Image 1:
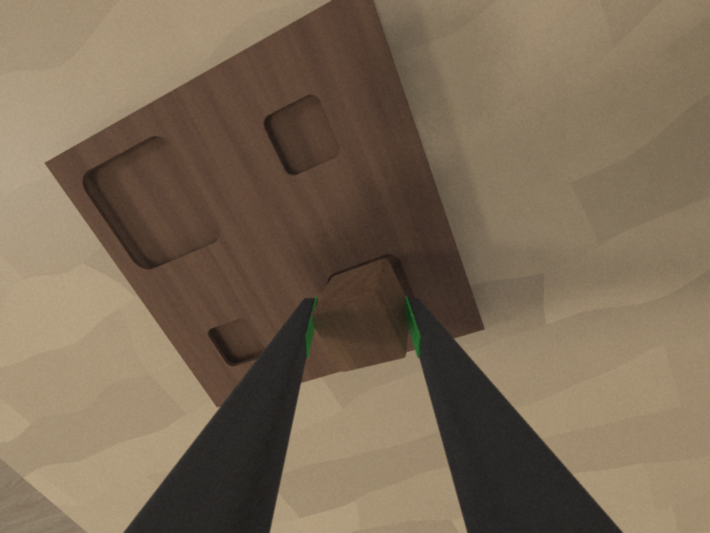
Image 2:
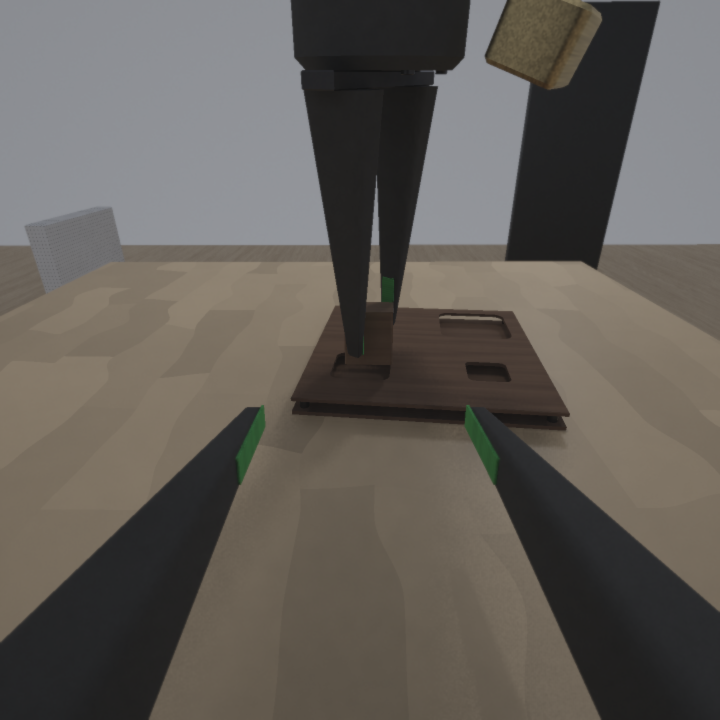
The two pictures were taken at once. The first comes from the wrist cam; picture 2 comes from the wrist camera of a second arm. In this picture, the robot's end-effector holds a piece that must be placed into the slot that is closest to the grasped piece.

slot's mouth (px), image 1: x=373, y=297
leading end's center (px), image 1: x=371, y=293
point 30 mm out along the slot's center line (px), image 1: x=370, y=336
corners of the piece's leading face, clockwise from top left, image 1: x=330, y=277, x=387, y=257, x=411, y=310, x=356, y=326
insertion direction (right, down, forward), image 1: [0.09, -0.38, 0.92]
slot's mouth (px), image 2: x=361, y=365
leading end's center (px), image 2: x=369, y=357
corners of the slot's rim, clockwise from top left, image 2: x=337, y=352, x=391, y=354, x=388, y=380, x=328, y=377
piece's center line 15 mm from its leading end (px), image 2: x=369, y=331
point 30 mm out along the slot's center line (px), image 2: x=361, y=316
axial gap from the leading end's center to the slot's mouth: 0.6 cm
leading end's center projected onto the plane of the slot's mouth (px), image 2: x=369, y=366
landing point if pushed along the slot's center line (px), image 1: x=371, y=287

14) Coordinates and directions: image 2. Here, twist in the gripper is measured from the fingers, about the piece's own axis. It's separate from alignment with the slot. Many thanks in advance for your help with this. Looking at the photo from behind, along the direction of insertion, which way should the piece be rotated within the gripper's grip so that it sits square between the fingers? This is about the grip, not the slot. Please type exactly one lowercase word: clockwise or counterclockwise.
clockwise

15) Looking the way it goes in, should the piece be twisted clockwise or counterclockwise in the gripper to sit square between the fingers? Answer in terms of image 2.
It should be twisted clockwise in the gripper.

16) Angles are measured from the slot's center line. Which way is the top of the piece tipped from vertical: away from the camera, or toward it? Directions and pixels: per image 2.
away

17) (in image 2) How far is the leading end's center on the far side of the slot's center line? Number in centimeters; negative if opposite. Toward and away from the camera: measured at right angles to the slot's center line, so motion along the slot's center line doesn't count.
-0.1

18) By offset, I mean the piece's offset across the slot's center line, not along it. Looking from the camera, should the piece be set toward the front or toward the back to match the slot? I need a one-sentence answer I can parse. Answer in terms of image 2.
It should be set toward the back.

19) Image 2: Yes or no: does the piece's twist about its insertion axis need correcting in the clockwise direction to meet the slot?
Yes

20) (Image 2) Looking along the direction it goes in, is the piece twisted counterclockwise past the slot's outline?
Yes.

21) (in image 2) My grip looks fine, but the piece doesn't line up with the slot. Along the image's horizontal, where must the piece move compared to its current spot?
To the left of it.

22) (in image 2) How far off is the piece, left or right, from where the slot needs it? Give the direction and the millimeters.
4 mm right

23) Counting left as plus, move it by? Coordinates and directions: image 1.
-1 mm

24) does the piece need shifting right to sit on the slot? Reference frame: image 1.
yes
